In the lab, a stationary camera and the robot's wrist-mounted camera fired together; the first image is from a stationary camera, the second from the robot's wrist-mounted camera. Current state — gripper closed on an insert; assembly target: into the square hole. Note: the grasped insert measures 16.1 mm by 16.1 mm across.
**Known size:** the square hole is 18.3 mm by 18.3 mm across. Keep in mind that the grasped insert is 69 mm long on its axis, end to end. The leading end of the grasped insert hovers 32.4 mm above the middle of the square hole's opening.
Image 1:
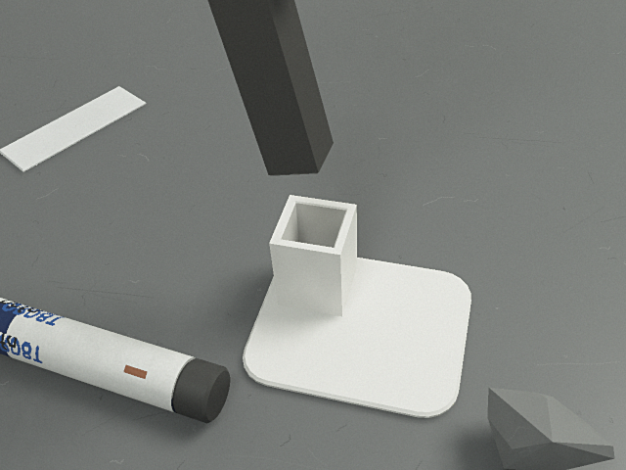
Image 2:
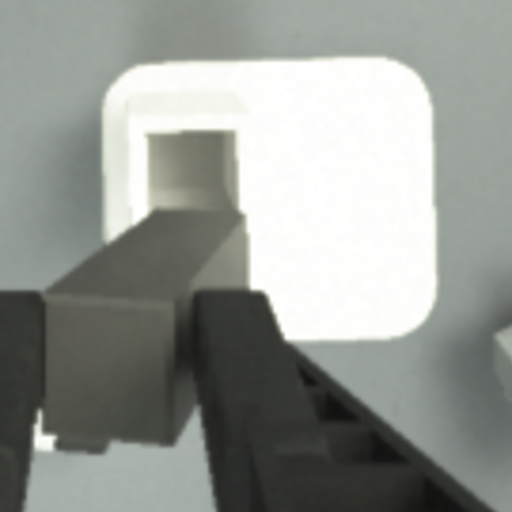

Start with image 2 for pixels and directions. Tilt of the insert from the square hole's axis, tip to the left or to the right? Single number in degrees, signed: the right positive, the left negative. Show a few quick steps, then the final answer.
Tip at [203, 256]
50 mm back along its center line: [139, 329]
If it were straight, that would be at [231, 369]
The difference has a component of 91.4 px to the left
At about 7.68 px/mm, that's 91.4 / 7.68 = 11.9 mm
Its rear end leans asin(11.9 / 50) = 14° that way, so its tip points to the right
=> 14
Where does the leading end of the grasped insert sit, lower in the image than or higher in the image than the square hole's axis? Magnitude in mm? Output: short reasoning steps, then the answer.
Tip at [203, 256], square hole at [192, 177]
Gap along the axis ≈ 32.4 mm
Pushed straight in, it lands at [191, 209]
Its miss has a component of 31.5 px toward the bottom of the picture
Scale that way ≈ 5.07 px/mm
Offset = 31.5 / 5.07 = 6.2 mm
=> lower, 6.2 mm
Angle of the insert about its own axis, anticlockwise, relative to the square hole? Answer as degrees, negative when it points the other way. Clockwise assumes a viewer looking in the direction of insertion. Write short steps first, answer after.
Across its tip, its midline runs from [161, 254] to [245, 259]
Matched to the square hole, that would run from [161, 255] to [245, 258]
So it's rolled about 1° clockwise
=> -1
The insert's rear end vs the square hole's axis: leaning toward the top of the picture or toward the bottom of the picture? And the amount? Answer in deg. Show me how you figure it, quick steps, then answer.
Tip at [203, 256]
50 mm back along its center line: [139, 329]
If it were straight, that would be at [231, 369]
The difference has a component of 34.5 px toward the top of the picture
At about 7.73 px/mm, that's 34.5 / 7.73 = 4.5 mm
Its rear end leans asin(4.5 / 50) = 5° that way, so its tip points toward the bottom of the picture
=> up, 5 degrees
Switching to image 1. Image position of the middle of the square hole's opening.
[314, 223]
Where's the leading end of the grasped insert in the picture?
[302, 161]
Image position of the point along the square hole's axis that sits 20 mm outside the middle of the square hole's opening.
[311, 179]
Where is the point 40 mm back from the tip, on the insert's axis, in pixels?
[263, 36]
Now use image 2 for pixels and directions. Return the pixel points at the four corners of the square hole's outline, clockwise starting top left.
[144, 132], [237, 129], [240, 223], [147, 225]
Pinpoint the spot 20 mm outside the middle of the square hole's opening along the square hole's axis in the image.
[199, 202]
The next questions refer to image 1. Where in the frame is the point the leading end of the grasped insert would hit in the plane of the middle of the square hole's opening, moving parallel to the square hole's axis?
[308, 236]
